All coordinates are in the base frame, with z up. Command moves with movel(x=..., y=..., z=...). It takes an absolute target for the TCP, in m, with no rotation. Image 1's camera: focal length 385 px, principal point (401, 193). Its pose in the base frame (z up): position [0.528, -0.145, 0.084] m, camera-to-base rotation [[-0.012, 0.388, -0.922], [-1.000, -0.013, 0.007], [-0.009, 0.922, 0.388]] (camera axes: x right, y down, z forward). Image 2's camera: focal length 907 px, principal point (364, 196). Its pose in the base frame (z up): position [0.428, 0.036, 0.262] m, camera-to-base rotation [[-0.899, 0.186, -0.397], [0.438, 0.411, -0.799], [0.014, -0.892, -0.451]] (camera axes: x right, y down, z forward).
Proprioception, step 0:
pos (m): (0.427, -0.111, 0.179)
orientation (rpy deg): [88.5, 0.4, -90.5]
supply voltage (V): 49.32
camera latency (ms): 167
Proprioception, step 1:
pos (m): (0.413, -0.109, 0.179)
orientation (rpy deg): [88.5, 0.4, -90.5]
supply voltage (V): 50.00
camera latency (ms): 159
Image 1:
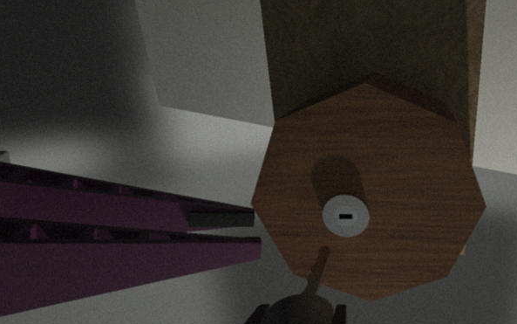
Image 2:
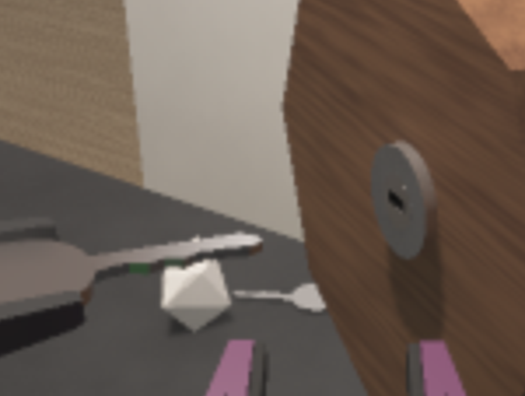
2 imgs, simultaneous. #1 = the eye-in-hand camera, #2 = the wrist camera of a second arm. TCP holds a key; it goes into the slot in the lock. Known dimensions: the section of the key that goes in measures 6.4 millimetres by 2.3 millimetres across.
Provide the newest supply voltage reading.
50.00 V

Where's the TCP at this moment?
(0.413, -0.109, 0.179)

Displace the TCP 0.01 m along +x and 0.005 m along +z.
movel(x=0.423, y=-0.109, z=0.184)

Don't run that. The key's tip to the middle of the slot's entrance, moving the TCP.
movel(x=0.381, y=-0.114, z=0.179)
